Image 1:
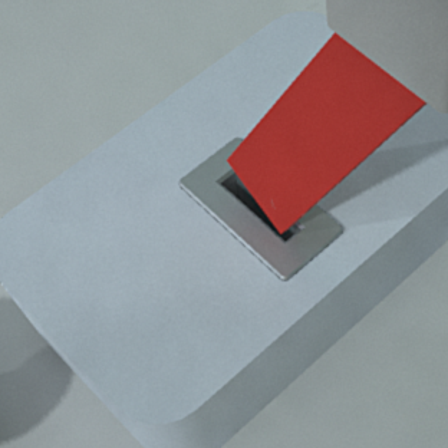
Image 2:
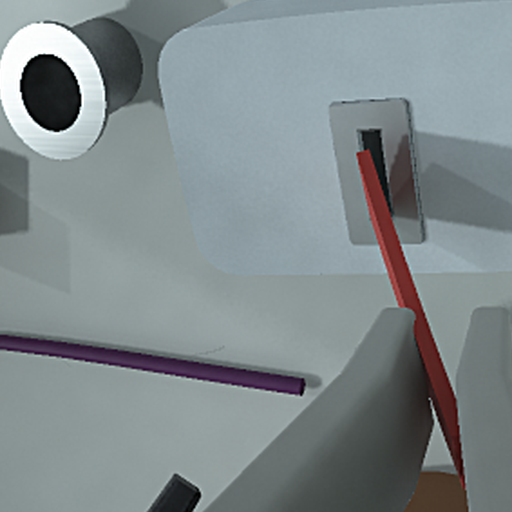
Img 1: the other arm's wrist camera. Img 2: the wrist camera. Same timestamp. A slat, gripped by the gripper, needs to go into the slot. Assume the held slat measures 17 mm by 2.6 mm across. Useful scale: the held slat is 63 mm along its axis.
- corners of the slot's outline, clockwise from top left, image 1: (220, 181), (235, 169), (300, 227), (285, 240)
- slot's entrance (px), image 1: (259, 204)
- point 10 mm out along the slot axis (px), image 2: (362, 196)
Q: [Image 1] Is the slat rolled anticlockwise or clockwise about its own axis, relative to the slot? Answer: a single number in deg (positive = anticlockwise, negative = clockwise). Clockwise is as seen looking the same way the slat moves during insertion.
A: 0.0
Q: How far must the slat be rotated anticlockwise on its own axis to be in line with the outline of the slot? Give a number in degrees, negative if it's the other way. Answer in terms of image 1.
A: 0.0
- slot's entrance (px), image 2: (376, 176)
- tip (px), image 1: (257, 195)
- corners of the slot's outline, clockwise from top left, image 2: (360, 132), (379, 131), (391, 218), (373, 218)
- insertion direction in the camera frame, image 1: [-0.01, 0.39, 0.92]
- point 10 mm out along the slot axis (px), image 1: (257, 173)
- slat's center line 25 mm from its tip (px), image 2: (399, 276)
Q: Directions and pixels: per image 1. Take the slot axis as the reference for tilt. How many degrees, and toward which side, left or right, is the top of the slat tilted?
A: 32.2 degrees, right
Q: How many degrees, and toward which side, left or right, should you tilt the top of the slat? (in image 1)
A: 32.2 degrees, left
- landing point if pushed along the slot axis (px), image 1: (258, 205)
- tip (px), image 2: (369, 183)
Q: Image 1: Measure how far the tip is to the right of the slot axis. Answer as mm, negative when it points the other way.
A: -0.3
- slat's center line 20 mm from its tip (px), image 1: (315, 135)
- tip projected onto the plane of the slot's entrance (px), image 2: (373, 176)
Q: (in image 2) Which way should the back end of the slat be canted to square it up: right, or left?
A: It should be canted left.
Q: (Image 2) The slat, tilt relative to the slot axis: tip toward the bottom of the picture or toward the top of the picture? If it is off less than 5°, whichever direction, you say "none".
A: up
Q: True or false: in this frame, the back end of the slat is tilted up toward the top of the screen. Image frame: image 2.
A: False
